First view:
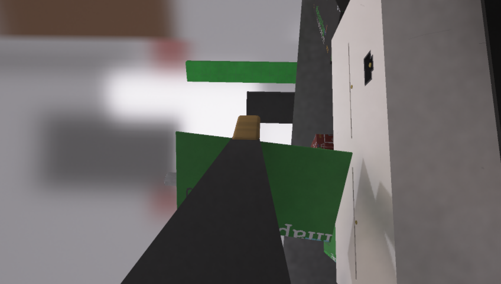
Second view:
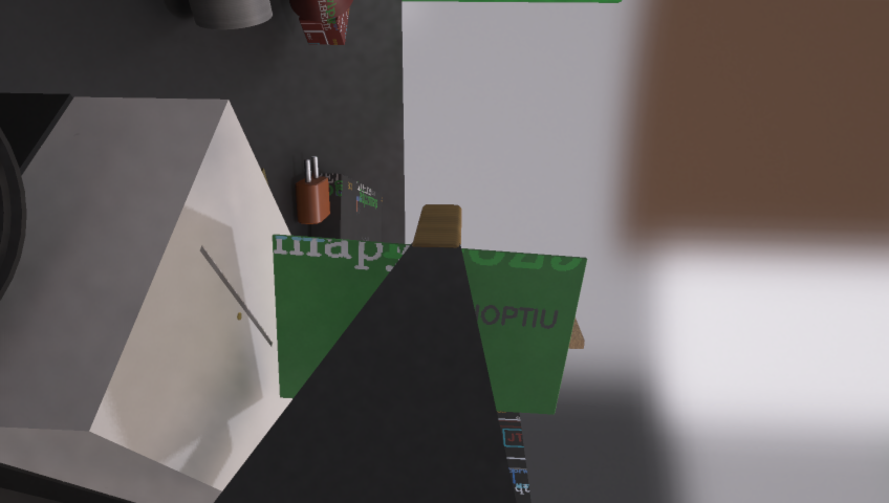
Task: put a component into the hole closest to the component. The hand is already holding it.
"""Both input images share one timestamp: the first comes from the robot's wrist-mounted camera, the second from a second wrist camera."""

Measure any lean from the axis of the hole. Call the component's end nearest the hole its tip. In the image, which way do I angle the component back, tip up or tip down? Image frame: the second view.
Tip down

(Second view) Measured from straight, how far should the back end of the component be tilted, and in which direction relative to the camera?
5°, toward the camera

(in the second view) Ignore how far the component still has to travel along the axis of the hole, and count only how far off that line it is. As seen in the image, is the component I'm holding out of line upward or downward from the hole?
downward

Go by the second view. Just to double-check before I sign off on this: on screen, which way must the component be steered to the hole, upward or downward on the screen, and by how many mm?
Upward, 4.5 mm

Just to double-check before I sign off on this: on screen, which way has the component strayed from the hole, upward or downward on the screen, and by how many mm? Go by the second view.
Downward, 4.5 mm

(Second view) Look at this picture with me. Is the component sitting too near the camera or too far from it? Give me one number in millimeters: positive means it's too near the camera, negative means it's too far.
-9.3 mm
